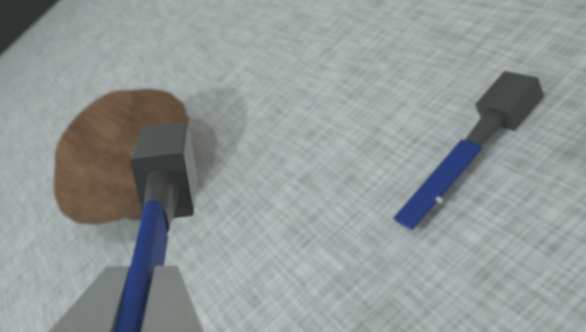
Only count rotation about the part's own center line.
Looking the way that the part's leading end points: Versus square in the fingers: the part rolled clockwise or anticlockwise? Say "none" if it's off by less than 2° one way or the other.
Anticlockwise
